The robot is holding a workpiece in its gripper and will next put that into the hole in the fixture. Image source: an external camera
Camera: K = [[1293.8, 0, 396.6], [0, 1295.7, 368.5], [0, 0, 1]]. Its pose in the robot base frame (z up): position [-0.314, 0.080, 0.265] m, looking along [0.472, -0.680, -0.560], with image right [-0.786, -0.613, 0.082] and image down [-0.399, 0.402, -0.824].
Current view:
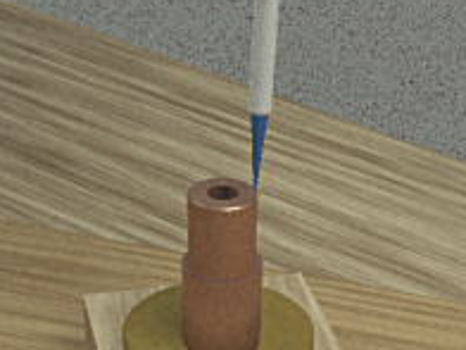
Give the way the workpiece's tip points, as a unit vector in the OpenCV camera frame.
[-0.11, 0.90, 0.43]
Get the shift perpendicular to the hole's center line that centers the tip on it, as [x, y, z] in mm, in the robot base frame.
[8.9, 4.8, 0.0]
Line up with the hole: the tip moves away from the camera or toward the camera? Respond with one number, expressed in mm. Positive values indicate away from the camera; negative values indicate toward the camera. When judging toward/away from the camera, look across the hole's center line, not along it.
2.6
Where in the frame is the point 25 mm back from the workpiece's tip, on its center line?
[260, 108]
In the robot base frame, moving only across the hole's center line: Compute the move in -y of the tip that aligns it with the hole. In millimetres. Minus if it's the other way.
-4.8
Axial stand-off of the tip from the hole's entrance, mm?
2.9 mm
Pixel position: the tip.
[254, 189]
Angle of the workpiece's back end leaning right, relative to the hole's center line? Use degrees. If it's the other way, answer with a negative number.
2
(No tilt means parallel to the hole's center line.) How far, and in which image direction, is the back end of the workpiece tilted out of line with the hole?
2° to the right
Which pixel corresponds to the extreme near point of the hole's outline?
[222, 200]
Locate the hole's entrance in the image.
[222, 192]
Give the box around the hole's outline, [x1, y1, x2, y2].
[206, 185, 238, 200]
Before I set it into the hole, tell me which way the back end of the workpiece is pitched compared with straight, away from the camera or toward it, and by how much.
Away from the camera by 8°
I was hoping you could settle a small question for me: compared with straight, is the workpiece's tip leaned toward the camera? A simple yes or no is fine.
Yes
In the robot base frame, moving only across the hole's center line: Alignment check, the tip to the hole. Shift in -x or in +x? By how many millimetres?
+x, 8.9 mm
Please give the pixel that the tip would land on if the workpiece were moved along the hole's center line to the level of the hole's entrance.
[254, 197]
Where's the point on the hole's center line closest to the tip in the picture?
[222, 184]
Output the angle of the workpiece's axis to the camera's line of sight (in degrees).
72 degrees
